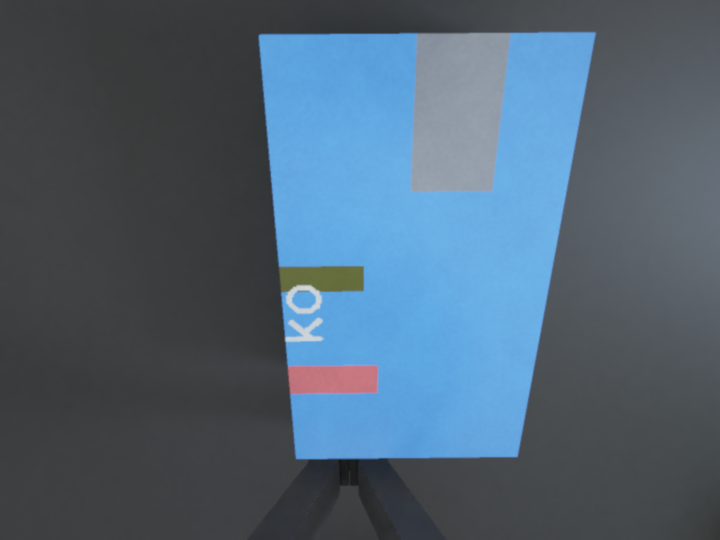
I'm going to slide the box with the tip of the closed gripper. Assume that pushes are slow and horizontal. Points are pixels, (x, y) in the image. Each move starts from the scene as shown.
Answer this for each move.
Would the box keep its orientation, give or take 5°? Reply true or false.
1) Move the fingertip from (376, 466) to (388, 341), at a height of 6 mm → true
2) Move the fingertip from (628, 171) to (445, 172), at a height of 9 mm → false
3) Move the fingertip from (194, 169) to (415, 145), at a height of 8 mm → false
